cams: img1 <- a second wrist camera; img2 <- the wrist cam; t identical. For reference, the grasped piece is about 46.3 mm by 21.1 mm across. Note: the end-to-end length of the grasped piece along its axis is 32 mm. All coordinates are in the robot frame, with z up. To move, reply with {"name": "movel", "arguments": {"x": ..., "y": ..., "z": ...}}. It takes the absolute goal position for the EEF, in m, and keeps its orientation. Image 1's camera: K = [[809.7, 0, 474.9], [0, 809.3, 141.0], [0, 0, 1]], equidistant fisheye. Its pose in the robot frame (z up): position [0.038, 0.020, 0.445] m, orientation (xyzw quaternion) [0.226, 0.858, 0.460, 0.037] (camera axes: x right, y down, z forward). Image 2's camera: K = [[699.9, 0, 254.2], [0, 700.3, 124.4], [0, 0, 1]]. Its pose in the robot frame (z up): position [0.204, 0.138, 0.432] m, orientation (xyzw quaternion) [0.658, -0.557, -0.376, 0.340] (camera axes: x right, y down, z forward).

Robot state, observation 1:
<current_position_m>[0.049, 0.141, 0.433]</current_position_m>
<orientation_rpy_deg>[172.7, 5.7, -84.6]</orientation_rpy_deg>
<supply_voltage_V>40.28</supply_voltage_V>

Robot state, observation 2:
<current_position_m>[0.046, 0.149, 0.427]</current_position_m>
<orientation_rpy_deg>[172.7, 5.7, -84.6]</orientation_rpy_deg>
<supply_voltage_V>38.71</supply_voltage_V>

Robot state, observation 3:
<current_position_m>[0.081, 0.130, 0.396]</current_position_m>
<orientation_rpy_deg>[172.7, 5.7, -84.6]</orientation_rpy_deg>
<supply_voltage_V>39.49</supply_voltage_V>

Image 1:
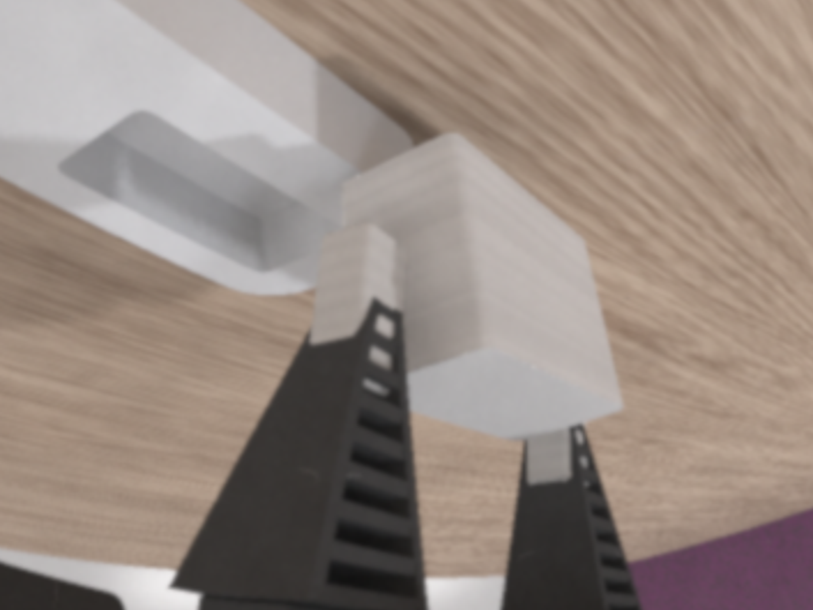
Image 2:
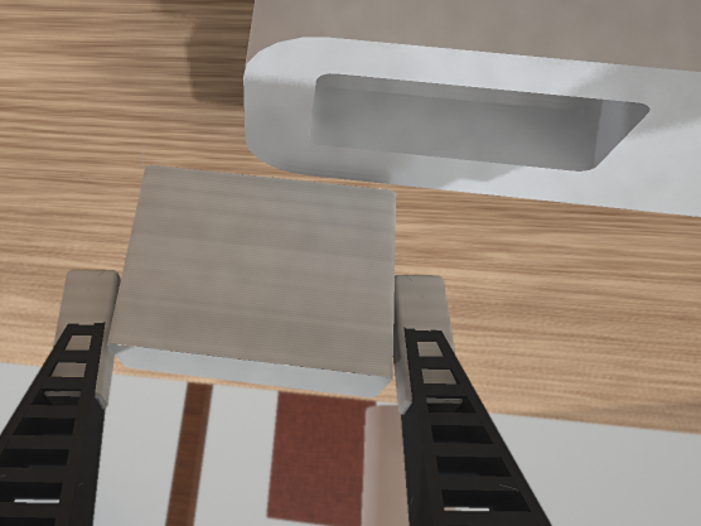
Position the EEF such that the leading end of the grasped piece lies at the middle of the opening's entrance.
{"name": "movel", "arguments": {"x": 0.115, "y": 0.104, "z": 0.393}}

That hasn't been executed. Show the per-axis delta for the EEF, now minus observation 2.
[0.035, -0.019, -0.031]
